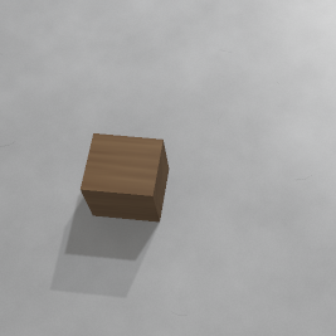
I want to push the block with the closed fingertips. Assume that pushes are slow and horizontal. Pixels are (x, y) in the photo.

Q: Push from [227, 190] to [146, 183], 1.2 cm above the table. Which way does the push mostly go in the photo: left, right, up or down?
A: left

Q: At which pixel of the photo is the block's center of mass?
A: [127, 178]

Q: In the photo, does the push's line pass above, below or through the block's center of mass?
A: Through it

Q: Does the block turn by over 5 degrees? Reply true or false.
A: false
